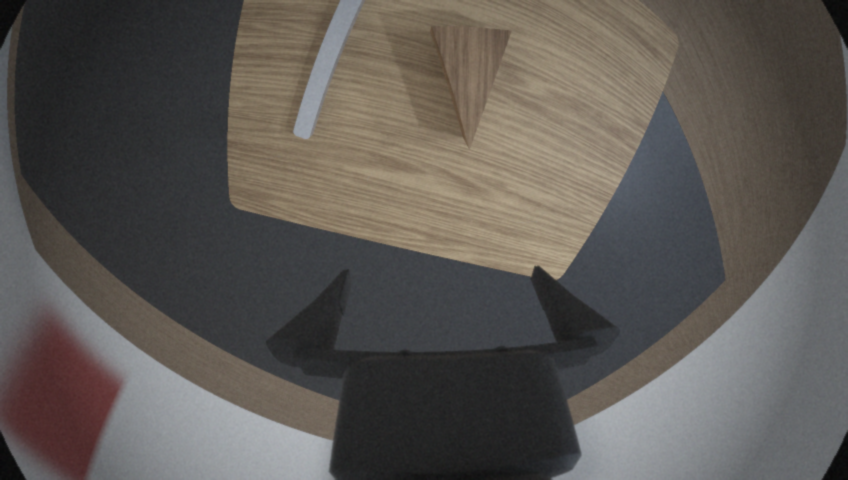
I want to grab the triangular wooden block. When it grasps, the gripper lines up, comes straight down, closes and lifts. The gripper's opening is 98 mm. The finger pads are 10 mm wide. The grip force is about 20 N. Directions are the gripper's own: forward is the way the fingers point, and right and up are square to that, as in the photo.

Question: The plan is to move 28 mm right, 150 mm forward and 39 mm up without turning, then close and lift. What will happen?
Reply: It's held firmly, and lifts cleanly.

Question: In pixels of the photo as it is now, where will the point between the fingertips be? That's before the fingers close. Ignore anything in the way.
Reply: (462, 130)

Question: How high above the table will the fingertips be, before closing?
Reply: 18 mm

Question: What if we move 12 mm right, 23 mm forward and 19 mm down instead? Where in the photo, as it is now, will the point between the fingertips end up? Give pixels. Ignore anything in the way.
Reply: (458, 272)

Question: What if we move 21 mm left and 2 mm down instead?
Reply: (402, 278)
